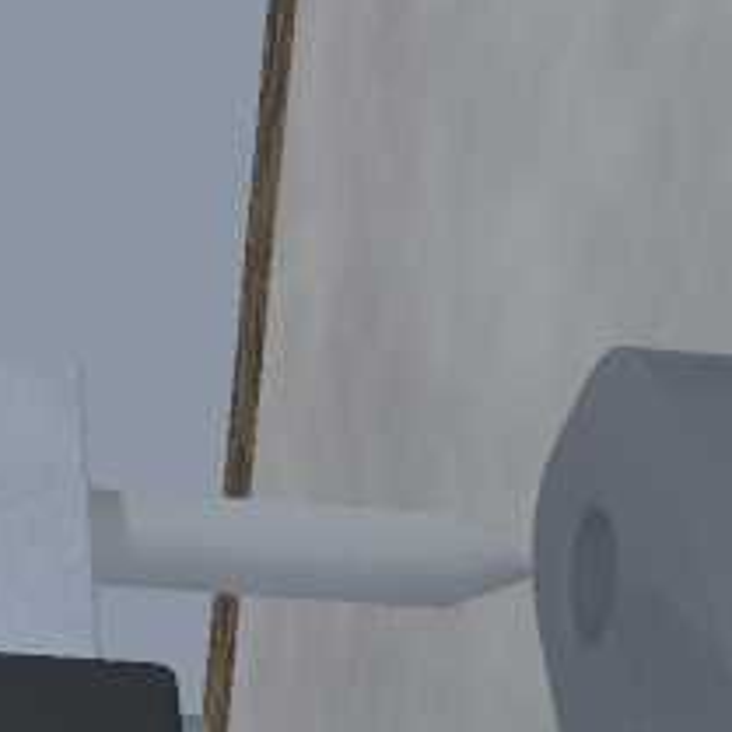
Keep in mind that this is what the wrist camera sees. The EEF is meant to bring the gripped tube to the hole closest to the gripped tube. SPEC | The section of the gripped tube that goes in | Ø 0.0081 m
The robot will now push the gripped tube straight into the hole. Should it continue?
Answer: Yes. It's lined up and straight, so push it straight in.
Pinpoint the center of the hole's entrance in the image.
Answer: [587, 576]
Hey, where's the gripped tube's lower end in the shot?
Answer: [529, 567]
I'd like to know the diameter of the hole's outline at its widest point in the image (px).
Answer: 139
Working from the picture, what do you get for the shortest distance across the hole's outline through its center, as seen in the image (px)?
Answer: 51
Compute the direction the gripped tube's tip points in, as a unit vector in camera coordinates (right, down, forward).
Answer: [1.00, 0.07, 0.06]
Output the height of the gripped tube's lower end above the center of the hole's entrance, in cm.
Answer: 0.52
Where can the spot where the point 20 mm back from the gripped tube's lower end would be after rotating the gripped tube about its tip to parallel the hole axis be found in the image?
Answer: [297, 550]
